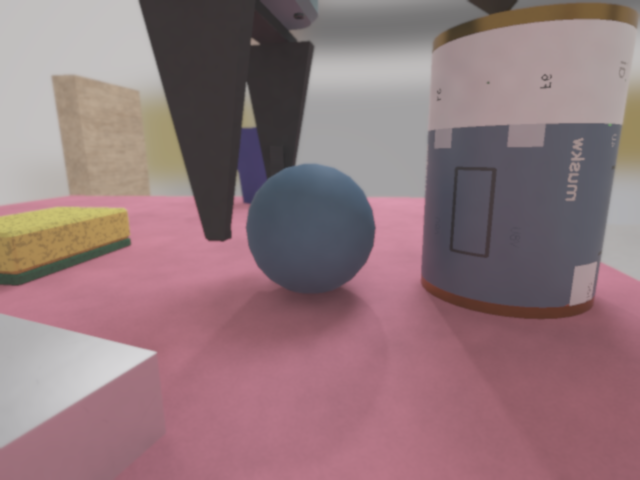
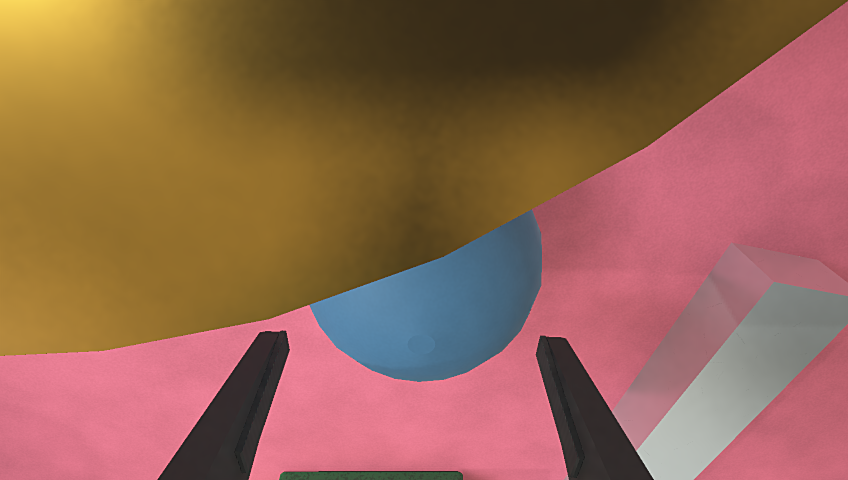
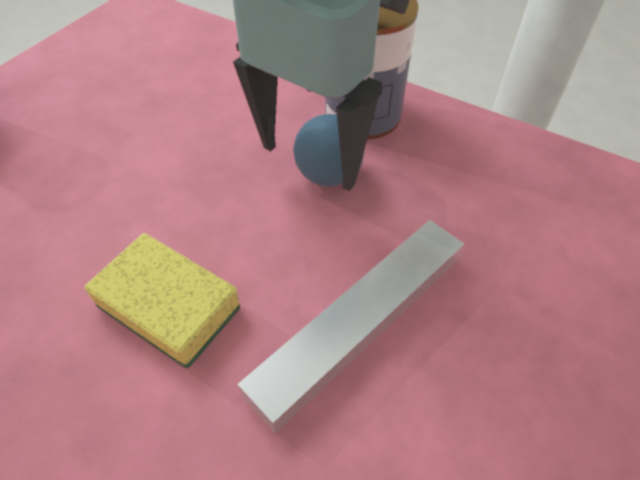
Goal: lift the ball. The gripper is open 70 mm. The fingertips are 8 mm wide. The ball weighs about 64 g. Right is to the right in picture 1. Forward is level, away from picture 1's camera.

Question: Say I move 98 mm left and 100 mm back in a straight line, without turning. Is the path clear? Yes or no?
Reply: Yes
